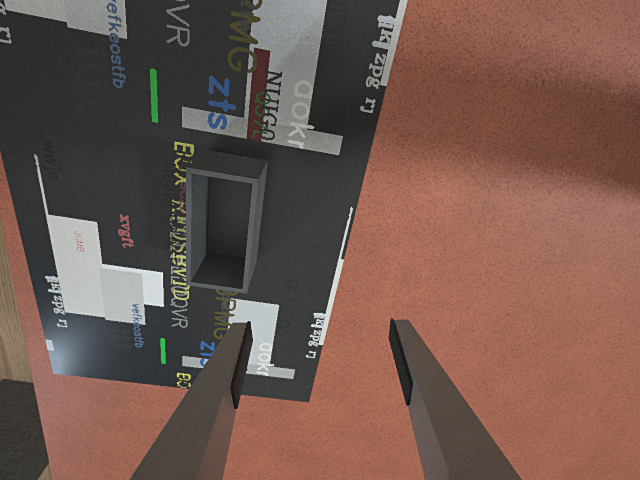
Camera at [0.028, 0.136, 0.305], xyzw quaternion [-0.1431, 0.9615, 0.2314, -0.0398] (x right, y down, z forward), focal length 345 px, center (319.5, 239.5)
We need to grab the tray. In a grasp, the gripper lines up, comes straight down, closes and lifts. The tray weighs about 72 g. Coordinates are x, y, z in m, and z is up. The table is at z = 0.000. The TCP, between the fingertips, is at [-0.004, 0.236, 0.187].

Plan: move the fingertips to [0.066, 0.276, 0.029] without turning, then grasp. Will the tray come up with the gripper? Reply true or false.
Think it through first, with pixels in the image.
Open fingertips: [192, 221] and [262, 220]
Their height above the table: 0.029 m
Way in: clear.
The fingers overlap it by 0.027 m from their tips.
Width at the pads: 0.055 m
Once gripped, the pads press on it about 10° from head-on.
Weight: about 72 g
Center of mass: [228, 220], 0.002 m horizontally from the middle of where it's gripped
The pads can hold that.
Answer: true

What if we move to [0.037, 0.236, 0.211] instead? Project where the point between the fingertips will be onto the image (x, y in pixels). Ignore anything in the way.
[214, 350]

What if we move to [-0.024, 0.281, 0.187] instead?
[332, 403]

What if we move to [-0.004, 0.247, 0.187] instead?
[313, 347]

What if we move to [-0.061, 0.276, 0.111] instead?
[378, 315]

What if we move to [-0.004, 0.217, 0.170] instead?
[332, 275]

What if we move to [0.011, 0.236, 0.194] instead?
[284, 333]

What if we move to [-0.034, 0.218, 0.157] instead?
[385, 275]
